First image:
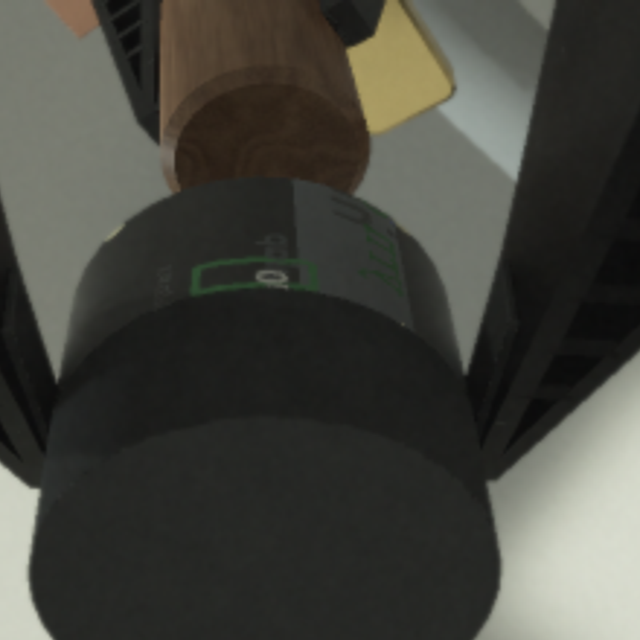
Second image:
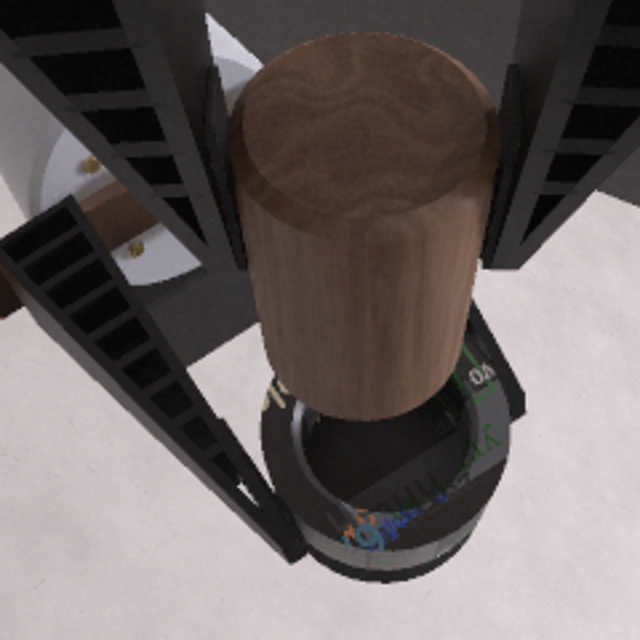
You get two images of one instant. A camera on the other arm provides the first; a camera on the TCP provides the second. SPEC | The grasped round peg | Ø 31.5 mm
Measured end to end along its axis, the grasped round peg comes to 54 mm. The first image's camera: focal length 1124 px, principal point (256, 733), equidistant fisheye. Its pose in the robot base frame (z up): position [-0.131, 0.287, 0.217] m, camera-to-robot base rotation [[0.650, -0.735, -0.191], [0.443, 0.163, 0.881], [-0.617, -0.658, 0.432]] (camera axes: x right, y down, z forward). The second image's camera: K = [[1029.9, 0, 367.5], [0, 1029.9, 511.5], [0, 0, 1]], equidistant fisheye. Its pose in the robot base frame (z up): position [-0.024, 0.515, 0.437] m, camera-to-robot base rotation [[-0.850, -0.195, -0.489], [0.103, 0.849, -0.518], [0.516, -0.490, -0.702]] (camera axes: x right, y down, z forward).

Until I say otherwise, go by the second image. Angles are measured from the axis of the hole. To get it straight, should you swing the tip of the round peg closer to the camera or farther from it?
farther

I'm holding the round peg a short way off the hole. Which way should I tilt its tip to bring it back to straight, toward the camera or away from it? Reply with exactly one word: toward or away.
away

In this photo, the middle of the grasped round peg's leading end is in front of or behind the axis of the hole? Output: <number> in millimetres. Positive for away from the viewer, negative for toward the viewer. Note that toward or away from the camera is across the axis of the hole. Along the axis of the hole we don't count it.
3.9

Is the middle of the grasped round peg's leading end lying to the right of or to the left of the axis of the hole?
Left

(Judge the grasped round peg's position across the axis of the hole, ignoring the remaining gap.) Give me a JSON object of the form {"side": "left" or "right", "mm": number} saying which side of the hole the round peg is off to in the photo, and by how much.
{"side": "left", "mm": 4.6}

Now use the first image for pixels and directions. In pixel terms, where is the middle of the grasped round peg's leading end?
(266, 161)

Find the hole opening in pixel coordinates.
(260, 340)

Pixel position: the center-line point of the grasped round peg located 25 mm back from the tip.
(256, 83)

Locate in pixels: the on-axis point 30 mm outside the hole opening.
(258, 218)

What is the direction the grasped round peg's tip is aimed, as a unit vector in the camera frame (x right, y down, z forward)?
[0.06, 0.88, -0.47]

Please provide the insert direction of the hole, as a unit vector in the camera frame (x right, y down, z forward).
[0.01, 0.85, -0.53]

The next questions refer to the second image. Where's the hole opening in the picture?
(385, 427)

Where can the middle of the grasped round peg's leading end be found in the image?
(362, 334)

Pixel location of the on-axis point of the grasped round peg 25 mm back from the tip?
(363, 251)

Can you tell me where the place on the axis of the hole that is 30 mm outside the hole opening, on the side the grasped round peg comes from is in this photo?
(389, 373)

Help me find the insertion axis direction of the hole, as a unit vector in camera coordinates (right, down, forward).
[0.00, 0.21, 0.98]

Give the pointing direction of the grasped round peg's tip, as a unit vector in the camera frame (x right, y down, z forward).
[-0.01, 0.30, 0.95]

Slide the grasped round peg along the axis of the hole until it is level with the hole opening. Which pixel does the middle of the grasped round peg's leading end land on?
(362, 406)

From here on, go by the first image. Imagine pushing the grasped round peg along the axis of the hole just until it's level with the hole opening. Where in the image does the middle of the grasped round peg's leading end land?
(271, 303)
